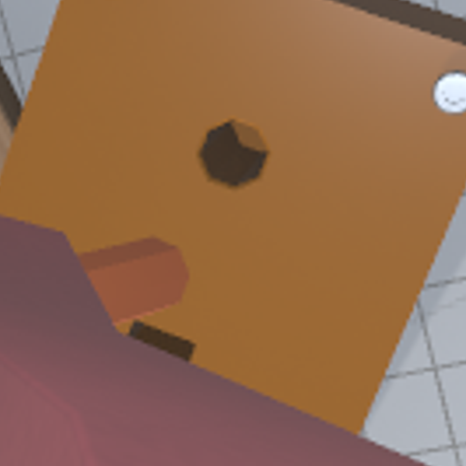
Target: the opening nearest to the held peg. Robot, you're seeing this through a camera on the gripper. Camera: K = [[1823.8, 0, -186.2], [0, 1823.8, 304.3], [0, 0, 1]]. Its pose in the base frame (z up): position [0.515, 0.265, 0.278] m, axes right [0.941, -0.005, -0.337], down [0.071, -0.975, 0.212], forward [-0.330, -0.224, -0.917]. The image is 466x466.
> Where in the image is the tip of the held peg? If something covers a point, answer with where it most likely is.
[154, 274]
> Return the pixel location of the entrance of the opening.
[233, 153]
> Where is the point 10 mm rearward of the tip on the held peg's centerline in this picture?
[106, 287]
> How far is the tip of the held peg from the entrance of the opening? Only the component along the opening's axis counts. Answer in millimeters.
Can't tell exactly from nearly end-on: about 56 to 80 mm. A look from the side would settle it.
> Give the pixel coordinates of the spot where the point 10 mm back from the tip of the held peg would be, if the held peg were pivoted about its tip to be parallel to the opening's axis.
[136, 296]
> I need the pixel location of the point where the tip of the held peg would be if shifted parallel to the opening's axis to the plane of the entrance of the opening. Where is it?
[233, 180]
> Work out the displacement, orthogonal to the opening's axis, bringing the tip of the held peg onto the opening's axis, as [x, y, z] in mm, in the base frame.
[-0.2, 3.4, 0.0]
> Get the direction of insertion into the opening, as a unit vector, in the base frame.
[0.00, 0.00, -1.00]
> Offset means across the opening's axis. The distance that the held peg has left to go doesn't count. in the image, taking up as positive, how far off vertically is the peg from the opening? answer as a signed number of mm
-3.4 mm
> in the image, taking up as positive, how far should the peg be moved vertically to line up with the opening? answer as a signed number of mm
+3.4 mm
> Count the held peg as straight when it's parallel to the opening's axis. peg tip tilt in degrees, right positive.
17
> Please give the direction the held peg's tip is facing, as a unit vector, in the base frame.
[0.29, -0.05, -0.96]
